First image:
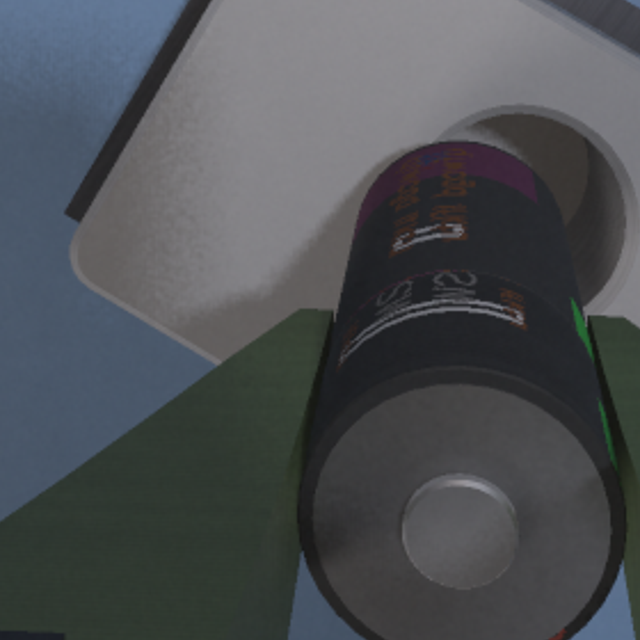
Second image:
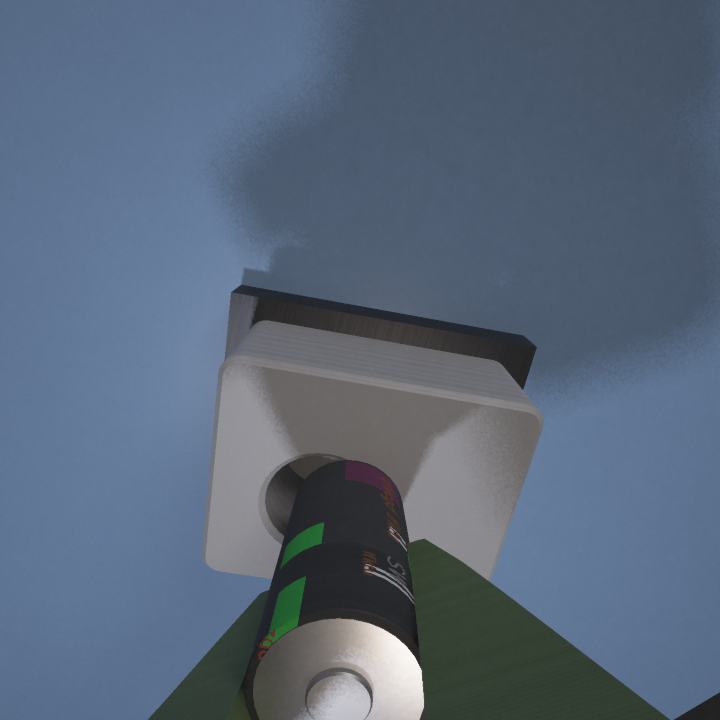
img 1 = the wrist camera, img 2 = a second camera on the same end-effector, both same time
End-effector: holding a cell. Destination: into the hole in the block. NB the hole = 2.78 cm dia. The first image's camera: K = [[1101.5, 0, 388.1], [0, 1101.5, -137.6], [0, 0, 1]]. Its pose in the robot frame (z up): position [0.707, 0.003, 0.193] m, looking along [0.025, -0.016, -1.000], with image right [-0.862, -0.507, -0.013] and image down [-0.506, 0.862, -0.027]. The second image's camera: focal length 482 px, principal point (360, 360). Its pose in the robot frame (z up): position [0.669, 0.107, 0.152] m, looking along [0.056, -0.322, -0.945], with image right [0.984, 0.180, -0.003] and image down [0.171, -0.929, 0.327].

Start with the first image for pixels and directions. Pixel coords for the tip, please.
(459, 240)
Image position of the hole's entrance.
(520, 224)
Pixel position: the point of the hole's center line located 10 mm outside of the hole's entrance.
(529, 249)
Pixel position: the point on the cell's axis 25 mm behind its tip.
(460, 351)
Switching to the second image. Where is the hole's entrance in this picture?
(319, 507)
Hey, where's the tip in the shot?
(348, 510)
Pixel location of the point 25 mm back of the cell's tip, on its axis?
(345, 577)
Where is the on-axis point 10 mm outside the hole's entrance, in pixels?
(315, 533)
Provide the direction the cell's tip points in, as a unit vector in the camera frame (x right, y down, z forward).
[0.00, -0.19, 0.98]
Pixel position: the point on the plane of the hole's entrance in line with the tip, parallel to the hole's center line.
(348, 496)
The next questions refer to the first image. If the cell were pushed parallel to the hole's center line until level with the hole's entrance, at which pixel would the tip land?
(457, 226)
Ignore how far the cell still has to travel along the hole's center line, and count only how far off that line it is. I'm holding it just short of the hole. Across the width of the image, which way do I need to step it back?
To the right.
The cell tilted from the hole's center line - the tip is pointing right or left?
Right
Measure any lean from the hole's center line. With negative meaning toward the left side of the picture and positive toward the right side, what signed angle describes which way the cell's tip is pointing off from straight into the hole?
+5°
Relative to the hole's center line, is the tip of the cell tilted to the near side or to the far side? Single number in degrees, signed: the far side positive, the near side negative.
-7
